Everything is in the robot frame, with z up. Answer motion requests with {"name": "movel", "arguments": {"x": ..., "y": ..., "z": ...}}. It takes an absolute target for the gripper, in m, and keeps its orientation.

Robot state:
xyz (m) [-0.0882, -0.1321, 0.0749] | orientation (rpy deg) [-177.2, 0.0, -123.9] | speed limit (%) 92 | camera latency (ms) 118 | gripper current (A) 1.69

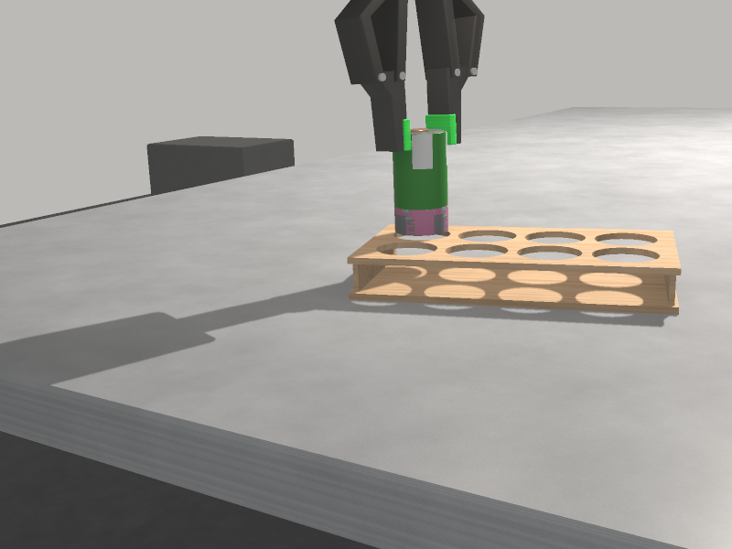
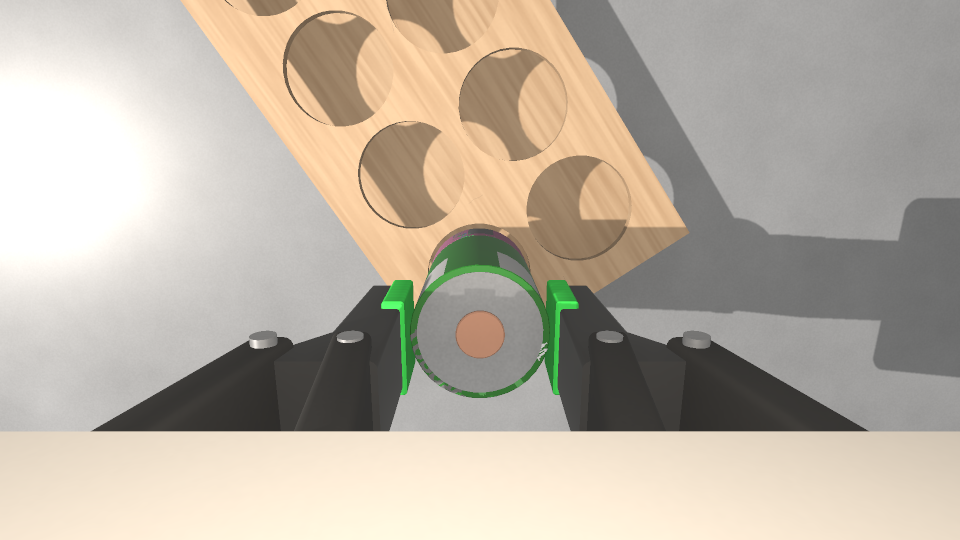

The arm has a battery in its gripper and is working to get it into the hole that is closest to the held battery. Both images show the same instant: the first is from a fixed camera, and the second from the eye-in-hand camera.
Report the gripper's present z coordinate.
0.0749 m
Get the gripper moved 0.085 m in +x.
{"name": "movel", "arguments": {"x": -0.0032, "y": -0.1321, "z": 0.0749}}
